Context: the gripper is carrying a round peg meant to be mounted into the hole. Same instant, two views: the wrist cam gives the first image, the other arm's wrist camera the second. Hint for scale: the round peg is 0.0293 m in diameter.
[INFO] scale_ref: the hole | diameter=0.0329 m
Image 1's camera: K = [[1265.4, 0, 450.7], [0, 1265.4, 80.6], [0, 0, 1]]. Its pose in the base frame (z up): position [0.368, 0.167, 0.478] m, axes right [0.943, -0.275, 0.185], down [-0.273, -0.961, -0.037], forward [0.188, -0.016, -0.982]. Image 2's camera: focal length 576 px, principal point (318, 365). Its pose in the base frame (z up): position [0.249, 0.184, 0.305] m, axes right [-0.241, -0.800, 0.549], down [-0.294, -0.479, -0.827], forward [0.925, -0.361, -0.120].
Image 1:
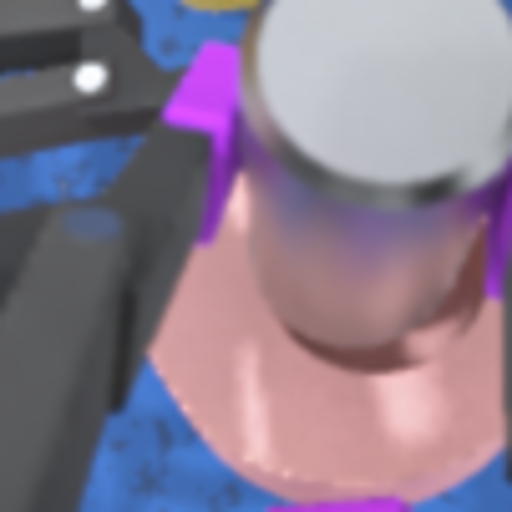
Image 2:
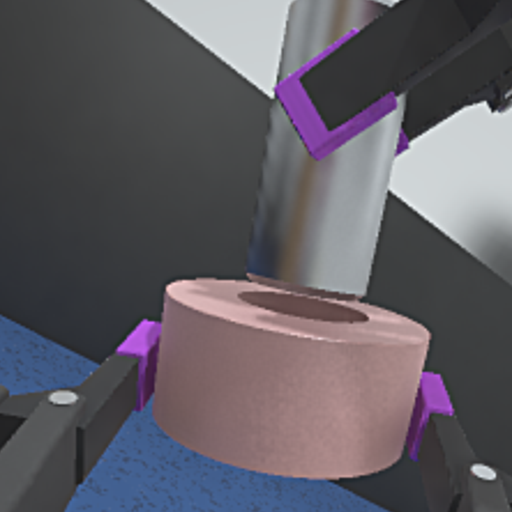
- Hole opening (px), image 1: (378, 259)
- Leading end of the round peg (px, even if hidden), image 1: (354, 246)
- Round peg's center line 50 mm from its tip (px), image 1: (381, 105)
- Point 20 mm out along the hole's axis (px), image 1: (378, 213)
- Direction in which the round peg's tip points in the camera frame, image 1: [-0.13, 0.41, 0.90]
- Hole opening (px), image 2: (304, 305)
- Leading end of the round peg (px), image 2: (303, 290)
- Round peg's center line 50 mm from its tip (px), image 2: (345, 69)
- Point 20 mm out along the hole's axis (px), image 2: (318, 224)
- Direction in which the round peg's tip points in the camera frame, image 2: [-0.19, 0.96, 0.19]
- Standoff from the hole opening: 4.2 mm
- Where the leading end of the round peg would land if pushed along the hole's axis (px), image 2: (300, 307)
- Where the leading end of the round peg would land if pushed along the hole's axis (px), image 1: (354, 255)
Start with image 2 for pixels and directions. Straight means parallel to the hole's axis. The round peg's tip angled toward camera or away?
toward
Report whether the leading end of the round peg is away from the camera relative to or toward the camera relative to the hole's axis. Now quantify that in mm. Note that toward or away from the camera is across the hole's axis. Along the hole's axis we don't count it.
Toward, 3.3 mm
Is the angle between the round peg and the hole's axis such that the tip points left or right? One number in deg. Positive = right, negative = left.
-1
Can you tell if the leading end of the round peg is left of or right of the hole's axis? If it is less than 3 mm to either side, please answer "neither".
neither
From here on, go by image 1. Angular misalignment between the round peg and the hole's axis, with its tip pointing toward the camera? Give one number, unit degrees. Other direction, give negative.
0
